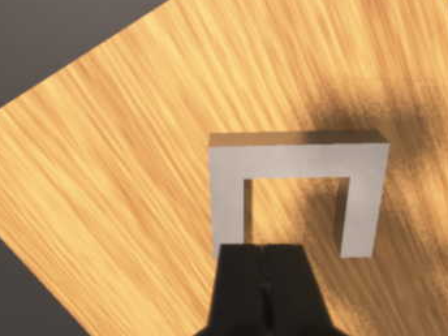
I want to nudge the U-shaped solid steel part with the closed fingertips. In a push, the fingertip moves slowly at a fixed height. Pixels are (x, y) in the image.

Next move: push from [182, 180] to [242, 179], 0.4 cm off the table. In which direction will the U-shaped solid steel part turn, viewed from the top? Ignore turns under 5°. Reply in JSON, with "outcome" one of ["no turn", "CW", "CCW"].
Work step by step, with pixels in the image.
In the image, it goes mostly right.
The center of mass is at [293, 184]. Projected to the push's height, it's at [291, 178].
The push's line passes through the center of mass.
Pushing right, through the center of mass, slides it with almost no turn.
Answer: {"outcome": "no turn"}
